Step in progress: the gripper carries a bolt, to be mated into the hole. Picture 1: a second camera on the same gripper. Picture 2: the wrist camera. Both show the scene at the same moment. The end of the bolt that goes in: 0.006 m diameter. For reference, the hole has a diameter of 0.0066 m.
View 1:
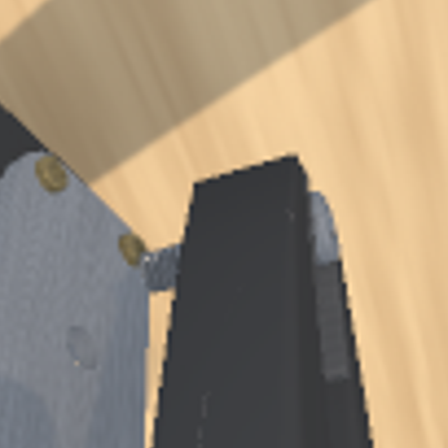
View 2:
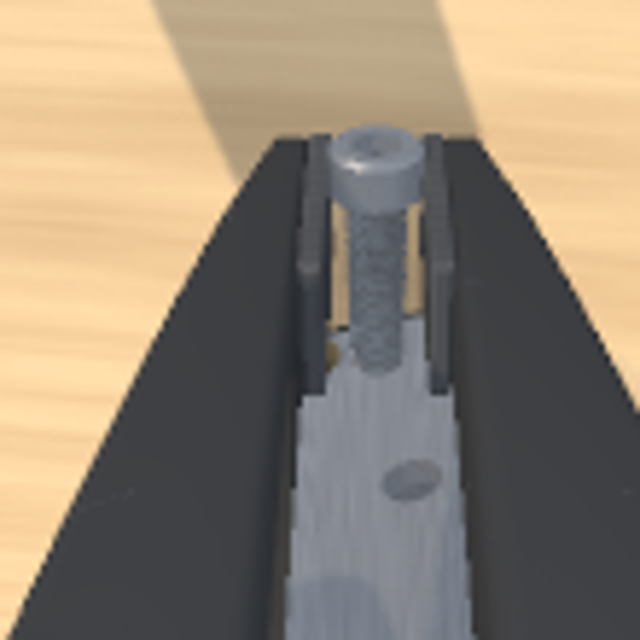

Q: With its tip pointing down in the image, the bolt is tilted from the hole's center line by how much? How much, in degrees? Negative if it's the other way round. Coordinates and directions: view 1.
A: -11

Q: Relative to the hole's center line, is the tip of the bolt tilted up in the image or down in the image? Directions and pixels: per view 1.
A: Up

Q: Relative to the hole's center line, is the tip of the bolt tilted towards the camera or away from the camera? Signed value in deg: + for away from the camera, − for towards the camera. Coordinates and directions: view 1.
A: -8

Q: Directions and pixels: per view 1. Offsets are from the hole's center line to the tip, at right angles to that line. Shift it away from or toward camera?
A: Toward
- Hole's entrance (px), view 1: [83, 347]
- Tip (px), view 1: [147, 273]
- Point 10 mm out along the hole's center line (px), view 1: [141, 320]
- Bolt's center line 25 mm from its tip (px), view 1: [327, 225]
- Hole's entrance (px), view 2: [411, 480]
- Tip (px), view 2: [377, 359]
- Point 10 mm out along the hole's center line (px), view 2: [390, 408]
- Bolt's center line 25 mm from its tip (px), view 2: [376, 147]
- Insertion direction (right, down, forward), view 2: [0.22, 0.84, 0.49]
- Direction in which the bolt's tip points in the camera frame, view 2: [-0.01, 0.86, 0.52]
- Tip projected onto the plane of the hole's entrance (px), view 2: [402, 441]
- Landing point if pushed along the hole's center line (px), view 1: [82, 306]

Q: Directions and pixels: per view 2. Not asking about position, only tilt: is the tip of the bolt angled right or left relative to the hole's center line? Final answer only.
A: Left

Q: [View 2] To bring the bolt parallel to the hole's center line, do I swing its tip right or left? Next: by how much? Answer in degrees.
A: Right, 13°
